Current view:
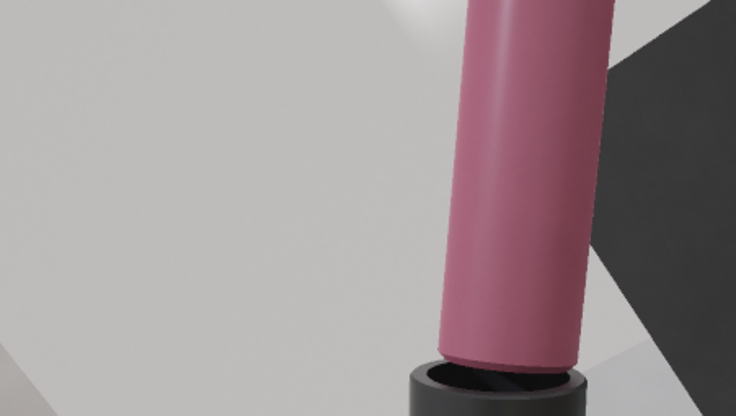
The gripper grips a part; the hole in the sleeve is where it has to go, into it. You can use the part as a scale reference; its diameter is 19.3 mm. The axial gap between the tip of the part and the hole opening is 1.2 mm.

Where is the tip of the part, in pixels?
(506, 363)
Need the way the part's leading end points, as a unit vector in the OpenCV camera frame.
[-0.09, 0.99, 0.13]
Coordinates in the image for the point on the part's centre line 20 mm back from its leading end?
(520, 217)
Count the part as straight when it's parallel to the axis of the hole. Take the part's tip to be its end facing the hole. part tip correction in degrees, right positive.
4
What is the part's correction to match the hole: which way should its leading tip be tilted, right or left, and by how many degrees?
Right, 4 degrees
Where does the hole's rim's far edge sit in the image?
(499, 359)
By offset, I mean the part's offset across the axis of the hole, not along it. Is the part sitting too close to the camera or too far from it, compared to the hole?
Too far
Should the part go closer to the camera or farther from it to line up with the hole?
Closer
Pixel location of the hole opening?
(498, 374)
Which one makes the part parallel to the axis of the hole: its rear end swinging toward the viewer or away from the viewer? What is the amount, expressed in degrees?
6° toward
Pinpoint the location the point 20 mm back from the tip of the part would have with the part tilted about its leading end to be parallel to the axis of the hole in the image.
(511, 217)
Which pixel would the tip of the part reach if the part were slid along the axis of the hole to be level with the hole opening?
(506, 372)
